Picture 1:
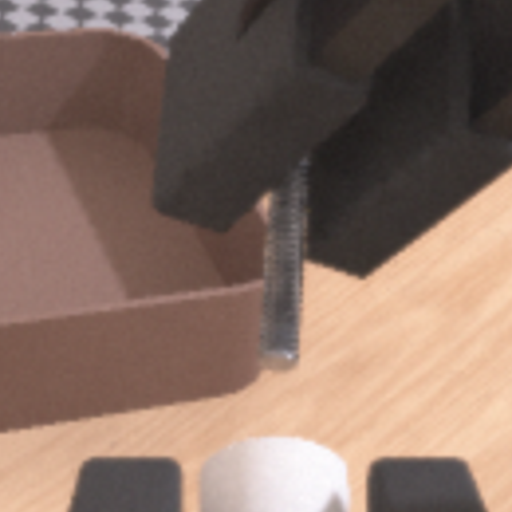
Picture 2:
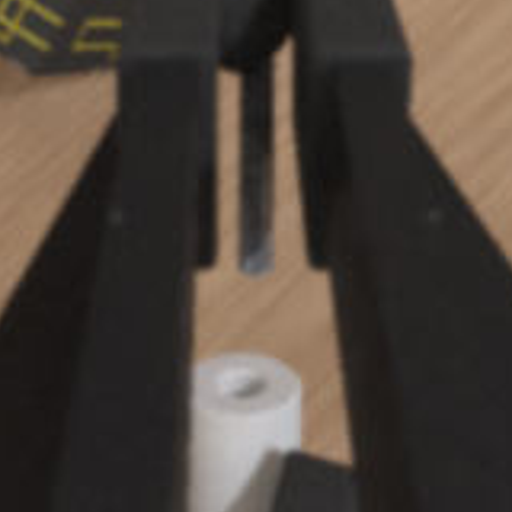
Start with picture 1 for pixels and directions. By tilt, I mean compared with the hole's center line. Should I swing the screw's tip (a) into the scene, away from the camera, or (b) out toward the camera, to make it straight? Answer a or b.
b
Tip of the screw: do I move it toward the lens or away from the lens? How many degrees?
Toward the lens, 7°
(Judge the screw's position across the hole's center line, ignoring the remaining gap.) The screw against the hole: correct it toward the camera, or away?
toward the camera
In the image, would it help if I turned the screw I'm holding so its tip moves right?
Yes
